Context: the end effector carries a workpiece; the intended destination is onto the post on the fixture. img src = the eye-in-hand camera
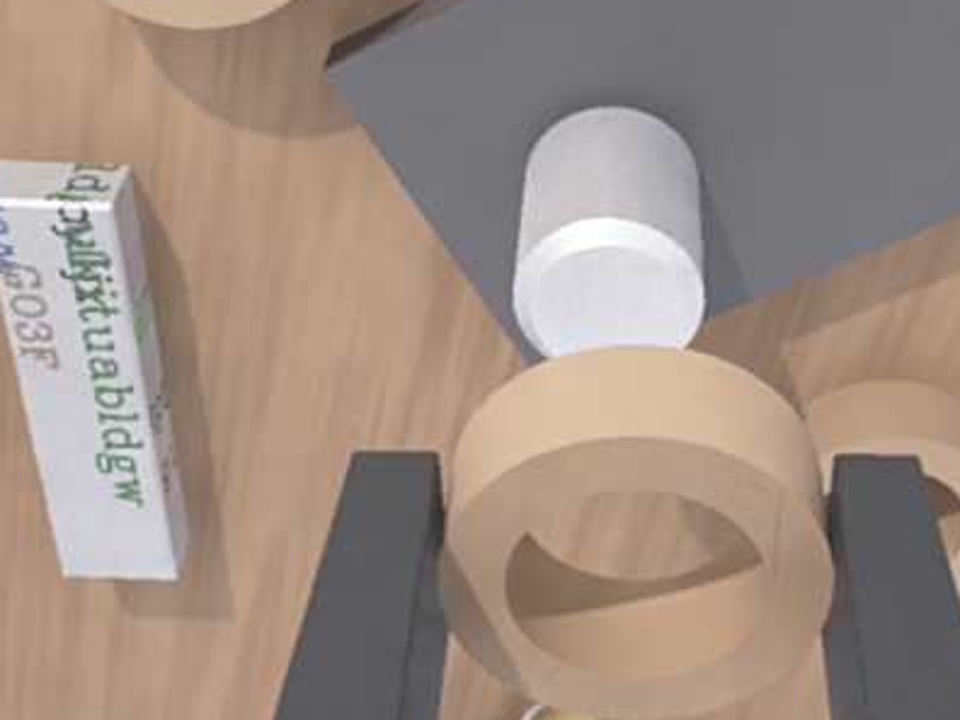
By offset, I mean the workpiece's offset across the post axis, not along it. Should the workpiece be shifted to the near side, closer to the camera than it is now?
No
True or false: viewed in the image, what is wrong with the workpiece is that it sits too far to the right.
True
